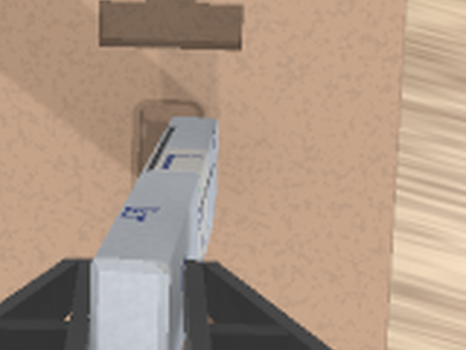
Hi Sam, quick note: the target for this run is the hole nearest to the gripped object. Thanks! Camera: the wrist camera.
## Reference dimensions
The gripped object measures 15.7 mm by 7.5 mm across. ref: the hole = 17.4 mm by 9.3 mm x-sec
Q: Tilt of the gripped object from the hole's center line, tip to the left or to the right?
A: Right
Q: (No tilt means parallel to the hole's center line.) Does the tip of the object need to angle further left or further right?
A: Further left
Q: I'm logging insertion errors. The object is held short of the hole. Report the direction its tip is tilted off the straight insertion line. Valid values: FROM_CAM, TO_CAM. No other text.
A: FROM_CAM
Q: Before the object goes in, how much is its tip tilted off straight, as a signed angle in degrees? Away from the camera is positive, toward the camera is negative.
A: +5°
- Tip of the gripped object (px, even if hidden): [194, 164]
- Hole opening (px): [167, 158]
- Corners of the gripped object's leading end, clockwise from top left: [177, 120], [213, 122], [210, 208], [174, 206]
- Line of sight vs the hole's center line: 17°
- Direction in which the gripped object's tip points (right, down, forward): [0.13, -0.08, 0.99]
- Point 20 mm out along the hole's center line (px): [161, 198]
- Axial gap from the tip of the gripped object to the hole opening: 3 mm
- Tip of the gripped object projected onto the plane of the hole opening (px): [194, 159]
